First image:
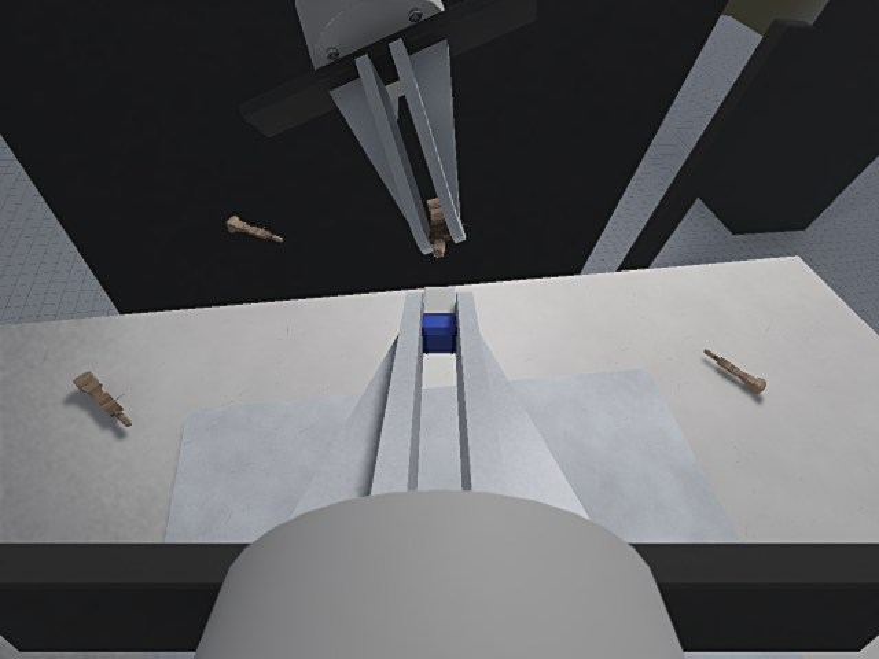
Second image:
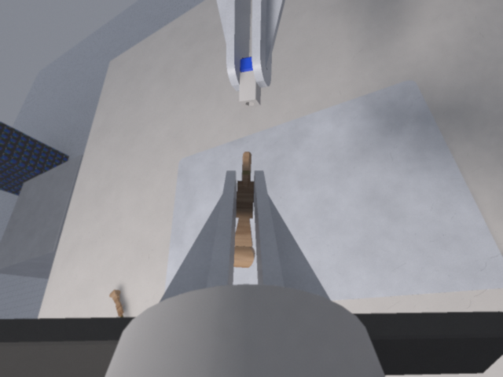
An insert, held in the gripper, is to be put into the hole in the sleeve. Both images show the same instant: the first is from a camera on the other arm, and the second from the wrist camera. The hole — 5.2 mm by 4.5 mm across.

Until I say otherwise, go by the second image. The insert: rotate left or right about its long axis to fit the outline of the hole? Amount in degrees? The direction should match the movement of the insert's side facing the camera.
15° left

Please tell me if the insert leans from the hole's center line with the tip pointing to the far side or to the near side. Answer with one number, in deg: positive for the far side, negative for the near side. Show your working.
If it were straight, the insert would be seen about 77° from end-on
It's seen about 78° from end-on
Its tail end leans 78 - 77 = 1° to the far side, so its tip points to the near side
Final answer: -1

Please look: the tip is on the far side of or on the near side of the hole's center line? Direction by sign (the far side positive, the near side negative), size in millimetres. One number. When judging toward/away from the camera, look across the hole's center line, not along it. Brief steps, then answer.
The second image: tip at (247, 152), hole at (250, 103)
The first image: tip at (438, 253), hole at (439, 299)
Let g be the gap along the axis, d the offset away from the second image's camera, and s the offset to the right in the second image
s ≈ -0.9 mm
In the second image it looks 22.8 mm out along the axis: 0.92 g + 0.4 d = 22.8
In the first image it looks 15.9 mm out along the axis: 0.49 g - 0.82 d - 0.3 s = 15.9
Solving: g = 26.2 mm, d = -3.4 mm
Final answer: -3.4

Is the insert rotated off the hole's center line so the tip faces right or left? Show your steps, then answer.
Tip at (247, 152)
50 mm back along its center line: (242, 254)
If it were straight, that would be at (245, 255)
The difference has a component of 2.8 px left
At about 2.09 px/mm, that's 2.8 / 2.09 = 1.3 mm
Its tail end leans asin(1.3 / 50) = 1° that way, so its tip points right
Final answer: right
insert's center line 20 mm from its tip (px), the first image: (440, 233)
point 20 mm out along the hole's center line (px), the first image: (439, 270)
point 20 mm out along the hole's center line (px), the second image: (249, 141)
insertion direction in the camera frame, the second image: [0.02, -1.00, 0.09]
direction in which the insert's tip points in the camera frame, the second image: [0.04, -1.00, 0.07]
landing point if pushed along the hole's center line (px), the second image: (248, 100)
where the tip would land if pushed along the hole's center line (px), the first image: (438, 288)
